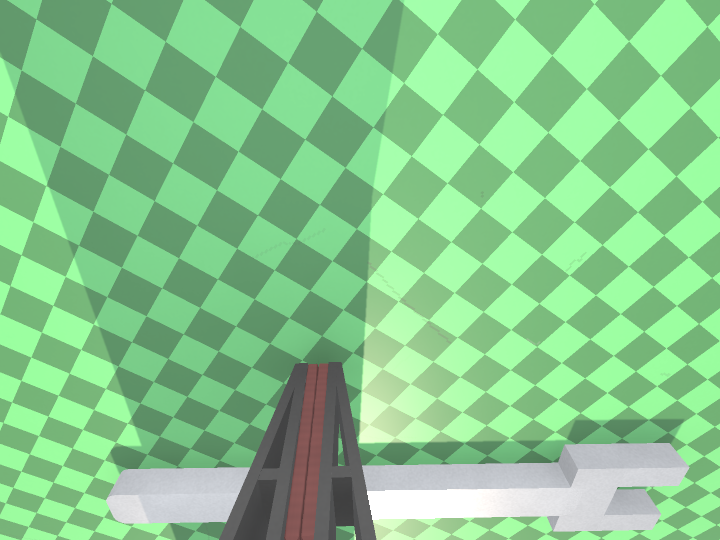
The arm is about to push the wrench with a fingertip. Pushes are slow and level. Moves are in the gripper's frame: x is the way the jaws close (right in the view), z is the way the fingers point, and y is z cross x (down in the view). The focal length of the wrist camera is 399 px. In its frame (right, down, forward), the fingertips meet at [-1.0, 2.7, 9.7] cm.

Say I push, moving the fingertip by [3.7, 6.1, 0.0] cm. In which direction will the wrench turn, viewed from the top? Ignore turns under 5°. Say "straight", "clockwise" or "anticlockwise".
straight

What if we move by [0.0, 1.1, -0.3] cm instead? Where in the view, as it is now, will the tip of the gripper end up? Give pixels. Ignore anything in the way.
[322, 420]

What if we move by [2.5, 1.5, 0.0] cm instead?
[421, 419]

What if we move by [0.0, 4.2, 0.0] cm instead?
[330, 488]

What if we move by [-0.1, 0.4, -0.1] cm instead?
[318, 395]
